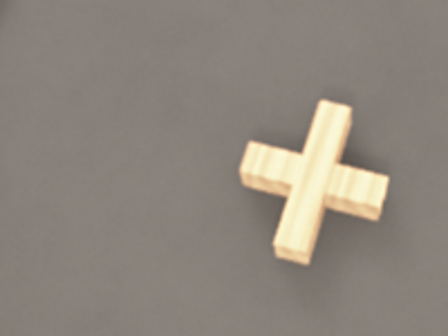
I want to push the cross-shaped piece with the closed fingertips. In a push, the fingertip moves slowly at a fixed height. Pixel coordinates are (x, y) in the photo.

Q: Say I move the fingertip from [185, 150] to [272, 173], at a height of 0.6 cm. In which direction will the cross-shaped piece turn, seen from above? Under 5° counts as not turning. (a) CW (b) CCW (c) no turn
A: c
